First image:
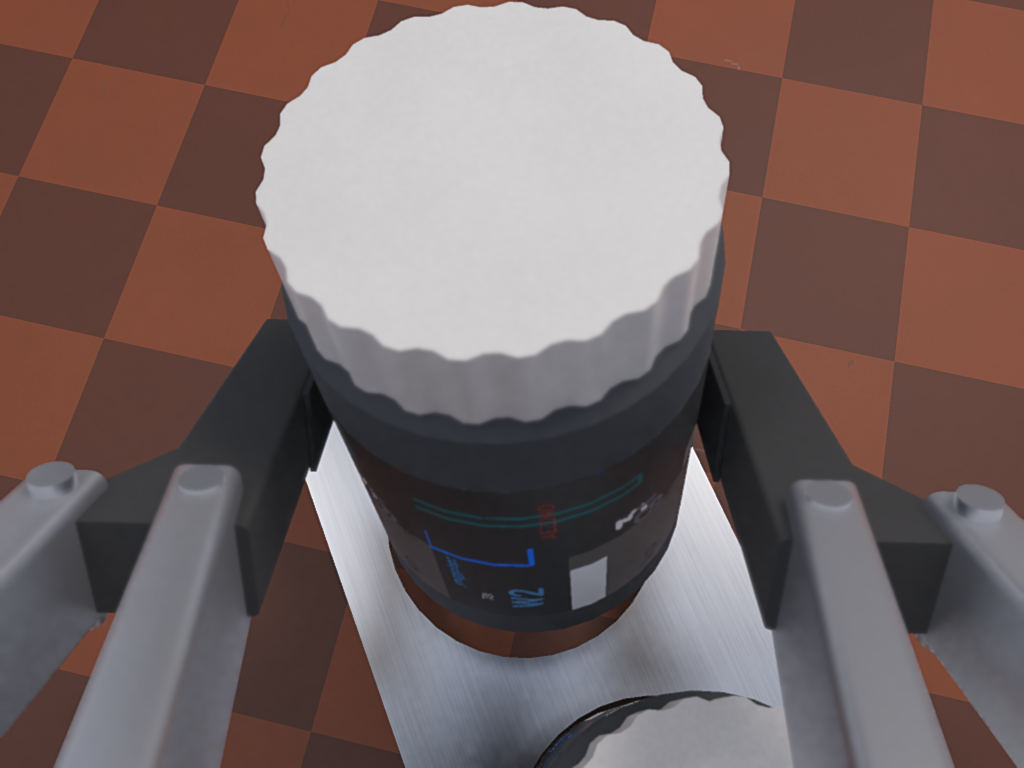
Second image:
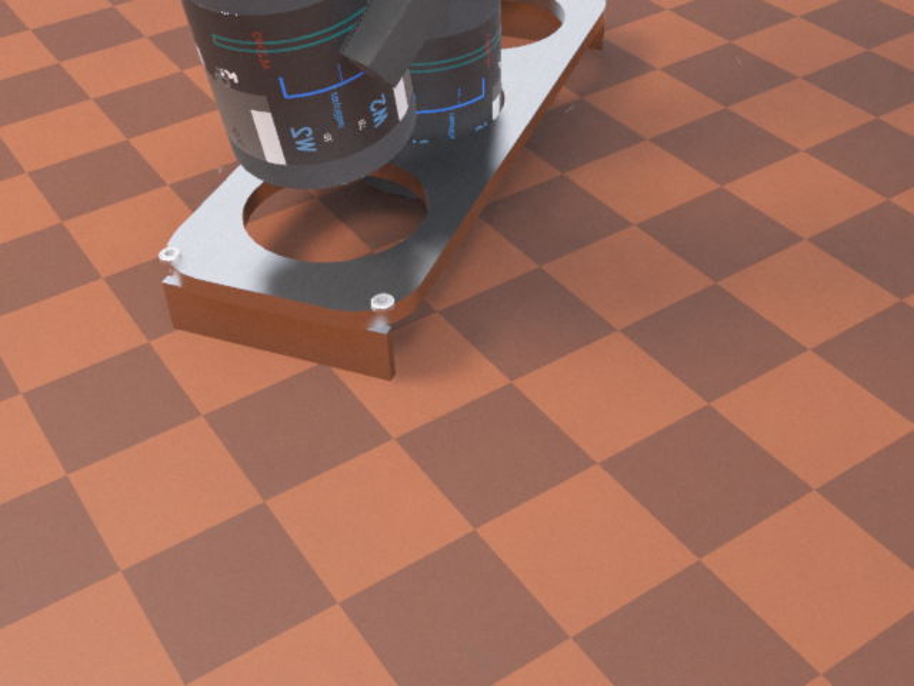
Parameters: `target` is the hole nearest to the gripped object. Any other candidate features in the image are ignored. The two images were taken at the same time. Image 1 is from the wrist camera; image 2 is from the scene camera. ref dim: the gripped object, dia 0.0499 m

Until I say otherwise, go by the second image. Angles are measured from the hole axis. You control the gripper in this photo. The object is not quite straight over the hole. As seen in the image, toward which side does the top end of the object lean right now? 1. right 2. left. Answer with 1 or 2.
2
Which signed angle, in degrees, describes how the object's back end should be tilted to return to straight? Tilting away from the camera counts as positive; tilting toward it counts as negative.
+10°
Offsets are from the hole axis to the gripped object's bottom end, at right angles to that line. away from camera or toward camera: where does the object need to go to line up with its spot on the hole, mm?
toward camera, 1.1 mm
